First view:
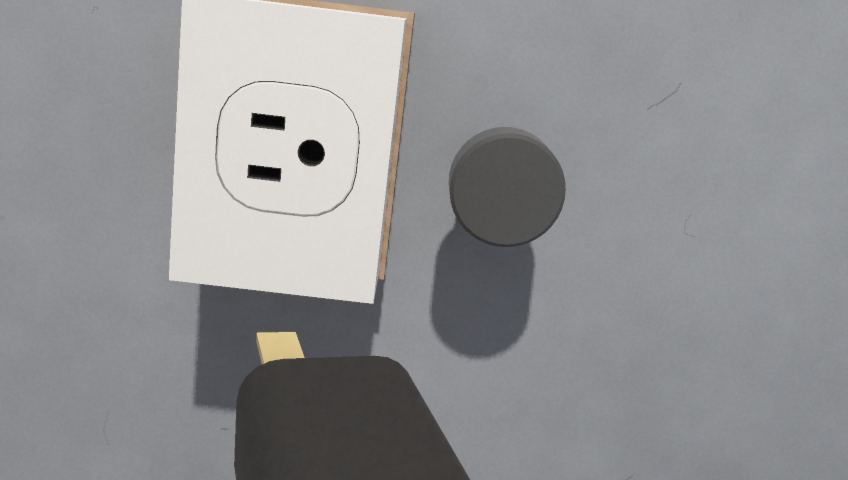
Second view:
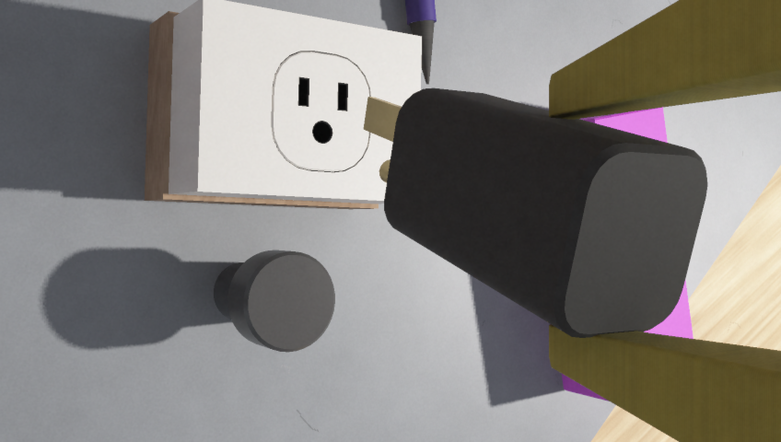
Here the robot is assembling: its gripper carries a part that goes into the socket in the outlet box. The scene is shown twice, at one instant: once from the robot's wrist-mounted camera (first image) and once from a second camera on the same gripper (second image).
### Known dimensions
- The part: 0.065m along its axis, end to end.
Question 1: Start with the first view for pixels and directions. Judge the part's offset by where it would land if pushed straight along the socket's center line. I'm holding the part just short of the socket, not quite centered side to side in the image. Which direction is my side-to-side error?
Rightward.

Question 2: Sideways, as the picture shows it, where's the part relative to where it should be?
Too far right

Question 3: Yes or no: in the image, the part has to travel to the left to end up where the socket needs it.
Yes

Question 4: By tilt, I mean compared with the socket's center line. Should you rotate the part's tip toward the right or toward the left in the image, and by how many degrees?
Toward the right, 16°

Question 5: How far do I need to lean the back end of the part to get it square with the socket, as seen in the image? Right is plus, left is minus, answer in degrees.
-16°

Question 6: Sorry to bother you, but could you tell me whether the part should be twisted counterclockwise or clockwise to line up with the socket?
Clockwise

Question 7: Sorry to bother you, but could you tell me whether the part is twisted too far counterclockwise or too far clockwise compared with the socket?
Counterclockwise

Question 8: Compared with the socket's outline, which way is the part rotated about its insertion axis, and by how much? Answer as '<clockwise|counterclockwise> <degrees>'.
counterclockwise 2

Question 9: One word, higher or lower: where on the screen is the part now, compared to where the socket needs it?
lower

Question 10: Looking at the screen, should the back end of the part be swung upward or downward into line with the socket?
upward

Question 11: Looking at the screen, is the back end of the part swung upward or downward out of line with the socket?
downward

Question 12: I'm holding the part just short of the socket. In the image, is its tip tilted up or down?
Up
